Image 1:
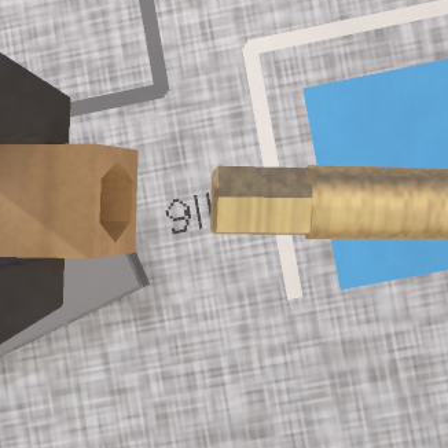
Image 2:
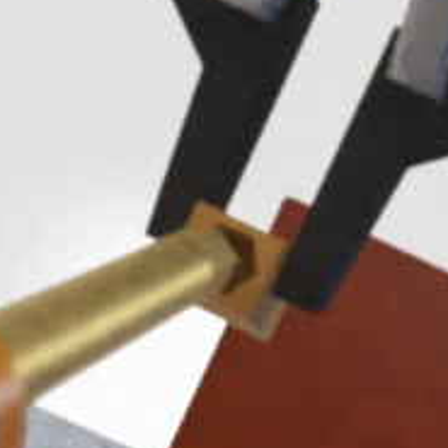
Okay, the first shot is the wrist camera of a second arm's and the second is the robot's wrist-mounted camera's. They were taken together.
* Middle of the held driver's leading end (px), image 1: x=211, y=200
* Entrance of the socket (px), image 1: x=116, y=200
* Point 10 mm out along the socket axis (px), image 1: x=209, y=201
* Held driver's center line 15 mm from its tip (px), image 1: x=353, y=202
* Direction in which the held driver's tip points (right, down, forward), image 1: [-0.98, -0.03, -0.21]
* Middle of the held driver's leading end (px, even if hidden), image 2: x=204, y=258
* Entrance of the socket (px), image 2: x=223, y=259
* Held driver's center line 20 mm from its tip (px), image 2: x=142, y=290
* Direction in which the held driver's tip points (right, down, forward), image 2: [0.16, -0.24, 0.96]
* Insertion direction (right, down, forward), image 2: [0.00, 0.09, 1.00]
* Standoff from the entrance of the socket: 9.7 mm
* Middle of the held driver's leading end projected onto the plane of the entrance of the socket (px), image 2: x=216, y=273
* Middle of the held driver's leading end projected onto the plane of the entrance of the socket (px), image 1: x=124, y=200
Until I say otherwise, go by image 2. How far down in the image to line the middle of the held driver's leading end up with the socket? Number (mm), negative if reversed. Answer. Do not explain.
-1.6
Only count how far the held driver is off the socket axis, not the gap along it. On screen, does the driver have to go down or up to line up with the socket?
Up
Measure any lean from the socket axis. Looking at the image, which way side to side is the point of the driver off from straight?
Right
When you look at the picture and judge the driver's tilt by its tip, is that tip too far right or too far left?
The tip is too far right.
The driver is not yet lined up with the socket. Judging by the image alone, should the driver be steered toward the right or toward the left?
Toward the right
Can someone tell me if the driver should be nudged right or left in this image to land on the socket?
It should be nudged right.
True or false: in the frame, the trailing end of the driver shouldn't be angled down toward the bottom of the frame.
True
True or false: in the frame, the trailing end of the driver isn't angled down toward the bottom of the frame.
False
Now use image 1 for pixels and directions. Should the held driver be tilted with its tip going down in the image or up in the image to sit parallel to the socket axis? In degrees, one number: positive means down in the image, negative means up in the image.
0
